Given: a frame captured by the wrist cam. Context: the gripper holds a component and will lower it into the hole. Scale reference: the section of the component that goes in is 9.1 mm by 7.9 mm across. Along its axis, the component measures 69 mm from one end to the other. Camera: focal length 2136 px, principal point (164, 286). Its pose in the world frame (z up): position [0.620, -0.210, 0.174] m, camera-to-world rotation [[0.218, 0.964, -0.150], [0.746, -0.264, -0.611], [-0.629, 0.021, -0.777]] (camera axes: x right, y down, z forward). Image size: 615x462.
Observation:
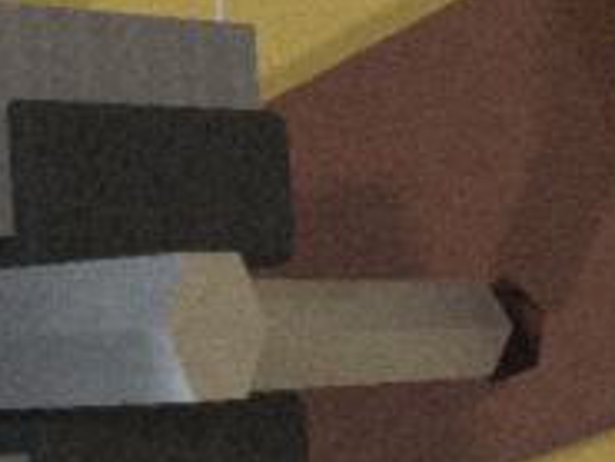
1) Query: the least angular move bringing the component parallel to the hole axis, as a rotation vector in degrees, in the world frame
[1, 1, 0]
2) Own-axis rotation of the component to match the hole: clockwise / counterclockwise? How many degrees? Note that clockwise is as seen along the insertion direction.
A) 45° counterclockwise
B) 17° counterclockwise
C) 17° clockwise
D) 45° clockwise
B
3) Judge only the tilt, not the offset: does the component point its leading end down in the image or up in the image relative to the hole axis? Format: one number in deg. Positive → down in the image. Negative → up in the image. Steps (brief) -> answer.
Leading end at (468, 329)
50 mm back along its center line: (77, 341)
If it were straight, that would be at (72, 358)
The difference has a component of 16.7 px up in the image
At about 15.3 px/mm, that's 16.7 / 15.3 = 1.1 mm
Its tail end leans asin(1.1 / 50) = 1° that way, so its leading end points down in the image
Answer: +1
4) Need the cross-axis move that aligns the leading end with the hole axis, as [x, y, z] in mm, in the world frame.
[0.1, -1.0, 0.0]
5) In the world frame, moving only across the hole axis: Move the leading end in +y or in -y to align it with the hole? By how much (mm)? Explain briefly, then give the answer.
Move down in the image ≈ 0.2 mm, along [0.98, -0.19, 0.00]
Move away from the camera ≈ 0.9 mm, along [-0.19, -0.98, 0.00]
y: 0.2 × -0.19 + 0.9 × -0.98 = -0.9 mm
Answer: -y, 0.9 mm
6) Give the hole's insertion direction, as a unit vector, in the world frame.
[0.00, 0.00, -1.00]
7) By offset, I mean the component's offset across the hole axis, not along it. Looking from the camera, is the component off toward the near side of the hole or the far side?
Near side
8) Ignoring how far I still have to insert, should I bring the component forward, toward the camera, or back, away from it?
I should bring it back.
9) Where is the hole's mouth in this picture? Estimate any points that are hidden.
(500, 330)
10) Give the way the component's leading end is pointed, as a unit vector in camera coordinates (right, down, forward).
[0.62, 0.00, 0.78]
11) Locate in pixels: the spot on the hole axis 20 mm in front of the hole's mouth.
(372, 339)
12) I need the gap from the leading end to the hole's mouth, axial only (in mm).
6.8 mm
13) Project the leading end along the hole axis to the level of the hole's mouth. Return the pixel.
(509, 326)
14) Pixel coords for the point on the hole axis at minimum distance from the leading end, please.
(458, 333)
